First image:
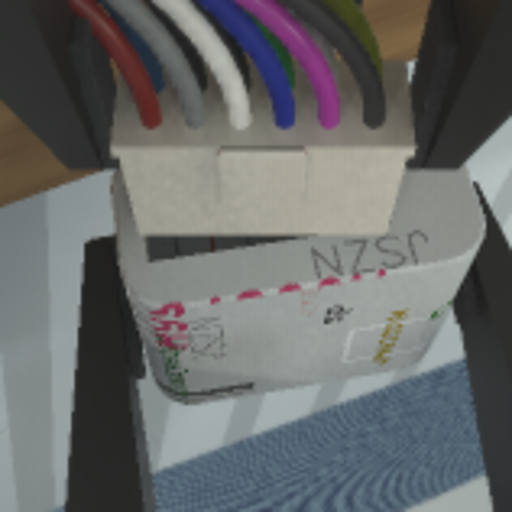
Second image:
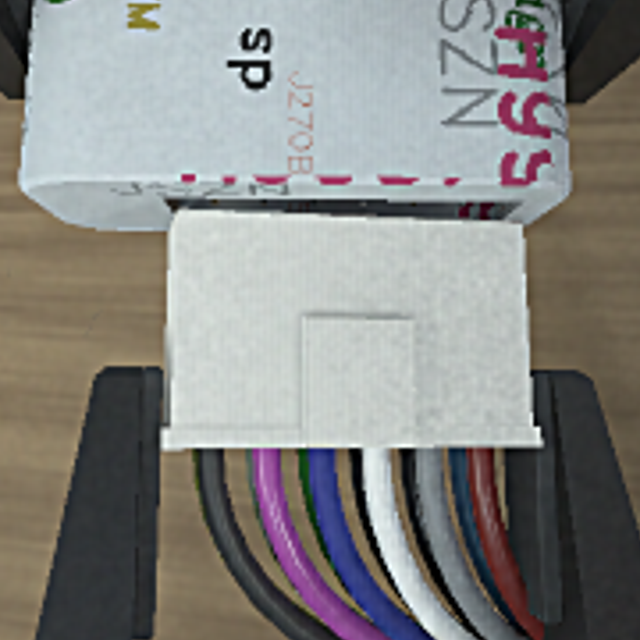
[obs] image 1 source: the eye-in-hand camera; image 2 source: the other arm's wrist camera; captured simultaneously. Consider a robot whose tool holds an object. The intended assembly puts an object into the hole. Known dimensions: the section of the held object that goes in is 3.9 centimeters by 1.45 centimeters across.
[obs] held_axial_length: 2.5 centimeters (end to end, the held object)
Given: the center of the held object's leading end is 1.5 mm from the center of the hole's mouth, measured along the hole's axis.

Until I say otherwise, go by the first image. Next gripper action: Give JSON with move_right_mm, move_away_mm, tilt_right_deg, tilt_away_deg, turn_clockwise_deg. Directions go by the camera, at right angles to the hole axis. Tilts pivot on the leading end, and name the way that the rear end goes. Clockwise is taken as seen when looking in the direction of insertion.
{"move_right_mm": 0.0, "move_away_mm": -0.2, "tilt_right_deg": 0, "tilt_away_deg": 0, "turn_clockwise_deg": -11}
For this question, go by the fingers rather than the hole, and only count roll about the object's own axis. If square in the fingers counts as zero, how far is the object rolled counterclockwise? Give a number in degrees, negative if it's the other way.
0
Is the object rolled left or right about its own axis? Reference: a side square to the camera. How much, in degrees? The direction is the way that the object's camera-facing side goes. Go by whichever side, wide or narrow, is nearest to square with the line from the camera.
0°
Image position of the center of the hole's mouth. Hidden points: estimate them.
(262, 202)
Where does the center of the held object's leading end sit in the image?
(262, 197)
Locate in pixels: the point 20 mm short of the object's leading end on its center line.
(262, 122)
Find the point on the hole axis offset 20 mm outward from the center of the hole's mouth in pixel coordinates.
(263, 130)
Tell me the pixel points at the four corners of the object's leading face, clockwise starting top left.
(145, 160), (379, 160), (385, 236), (139, 235)
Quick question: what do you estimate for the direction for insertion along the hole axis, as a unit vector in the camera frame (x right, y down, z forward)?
[0.02, 0.48, 0.88]
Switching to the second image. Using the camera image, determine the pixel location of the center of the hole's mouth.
(340, 212)
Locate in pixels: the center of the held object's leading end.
(340, 225)
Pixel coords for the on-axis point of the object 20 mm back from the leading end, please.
(341, 400)
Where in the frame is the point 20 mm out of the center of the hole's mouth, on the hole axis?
(340, 386)
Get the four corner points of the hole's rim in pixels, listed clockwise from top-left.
(162, 197), (525, 201), (495, 224), (178, 221)
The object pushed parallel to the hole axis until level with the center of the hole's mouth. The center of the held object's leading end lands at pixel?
(340, 212)
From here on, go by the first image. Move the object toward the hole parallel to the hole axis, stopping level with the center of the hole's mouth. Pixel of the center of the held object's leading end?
(262, 201)
